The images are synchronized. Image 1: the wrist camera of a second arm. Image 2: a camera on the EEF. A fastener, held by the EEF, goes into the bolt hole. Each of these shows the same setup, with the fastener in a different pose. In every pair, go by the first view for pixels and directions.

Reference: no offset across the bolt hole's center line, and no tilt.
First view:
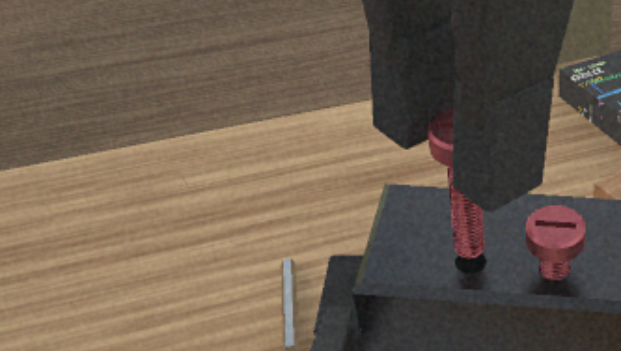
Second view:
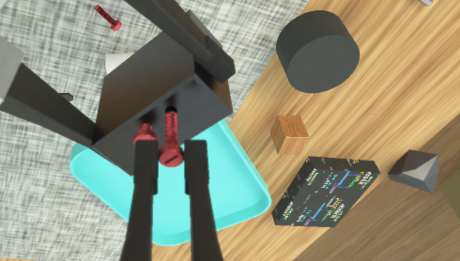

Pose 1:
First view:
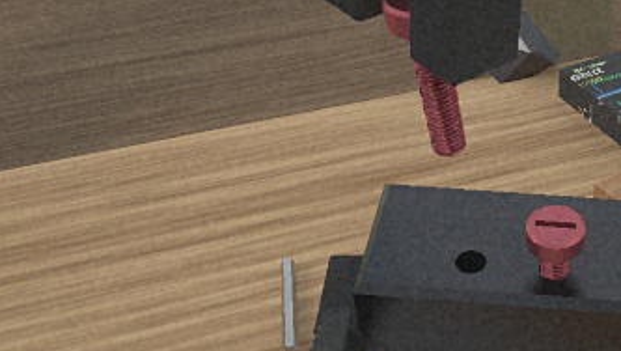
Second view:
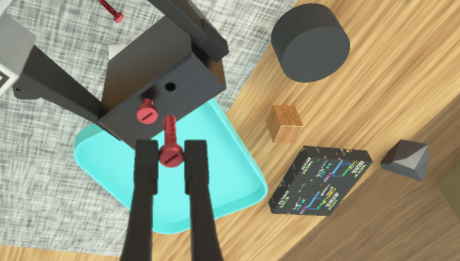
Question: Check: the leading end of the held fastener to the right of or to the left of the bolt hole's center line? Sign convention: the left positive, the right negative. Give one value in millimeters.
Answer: 1.5
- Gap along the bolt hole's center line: 21.6 mm

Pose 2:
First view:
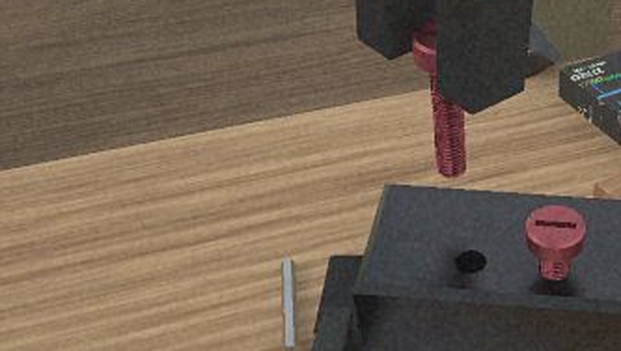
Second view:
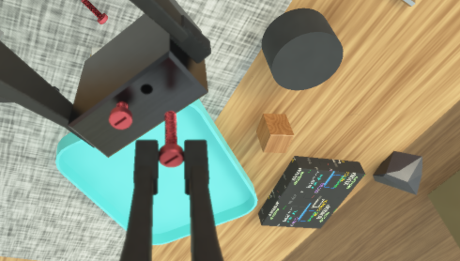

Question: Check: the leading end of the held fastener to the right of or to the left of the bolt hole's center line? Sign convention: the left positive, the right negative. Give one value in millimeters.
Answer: 1.5
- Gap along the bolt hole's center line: 8.5 mm
